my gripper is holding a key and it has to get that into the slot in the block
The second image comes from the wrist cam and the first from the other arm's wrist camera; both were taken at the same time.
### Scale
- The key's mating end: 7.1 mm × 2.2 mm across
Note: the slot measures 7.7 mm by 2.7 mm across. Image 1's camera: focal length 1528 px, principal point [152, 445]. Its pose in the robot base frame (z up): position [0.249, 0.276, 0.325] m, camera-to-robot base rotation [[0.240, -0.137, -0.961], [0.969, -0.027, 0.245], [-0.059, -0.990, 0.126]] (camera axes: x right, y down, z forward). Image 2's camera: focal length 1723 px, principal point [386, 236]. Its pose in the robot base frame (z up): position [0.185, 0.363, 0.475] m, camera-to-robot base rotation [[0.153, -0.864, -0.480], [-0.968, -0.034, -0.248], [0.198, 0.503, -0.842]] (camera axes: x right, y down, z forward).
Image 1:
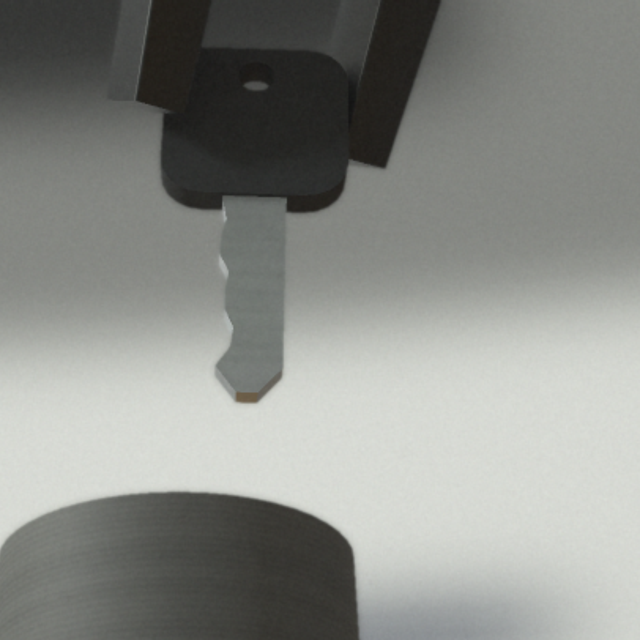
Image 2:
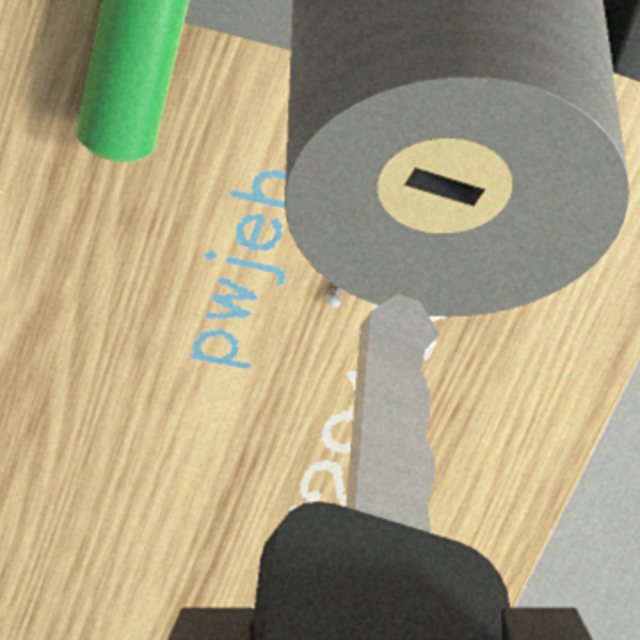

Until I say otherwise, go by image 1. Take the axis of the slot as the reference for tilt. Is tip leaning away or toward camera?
toward
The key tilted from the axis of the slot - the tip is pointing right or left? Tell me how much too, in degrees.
3° left
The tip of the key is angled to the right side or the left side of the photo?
It is angled to the left side.
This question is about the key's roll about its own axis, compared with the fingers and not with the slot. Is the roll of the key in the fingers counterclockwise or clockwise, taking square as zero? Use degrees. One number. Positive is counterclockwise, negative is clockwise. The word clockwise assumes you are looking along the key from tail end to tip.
-24
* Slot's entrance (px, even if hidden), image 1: [199, 557]
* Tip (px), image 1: [246, 397]
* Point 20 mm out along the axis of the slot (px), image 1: [197, 371]
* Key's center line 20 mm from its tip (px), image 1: [251, 233]
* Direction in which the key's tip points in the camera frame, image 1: [-0.06, 0.88, -0.47]
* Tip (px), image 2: [403, 304]
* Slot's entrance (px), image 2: [444, 186]
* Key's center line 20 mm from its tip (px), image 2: [392, 490]
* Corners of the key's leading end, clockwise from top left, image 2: [398, 293], [419, 301], [408, 315], [387, 307]
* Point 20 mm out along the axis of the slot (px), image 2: [452, 346]
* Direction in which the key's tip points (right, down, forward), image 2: [0.05, -0.73, 0.68]
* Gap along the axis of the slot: 16.9 mm
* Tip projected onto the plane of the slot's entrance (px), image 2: [400, 171]
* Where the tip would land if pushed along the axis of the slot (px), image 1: [251, 556]
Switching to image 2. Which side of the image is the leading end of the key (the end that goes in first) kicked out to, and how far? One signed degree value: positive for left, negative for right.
-4°
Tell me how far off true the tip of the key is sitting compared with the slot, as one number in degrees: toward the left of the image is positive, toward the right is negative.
-4°
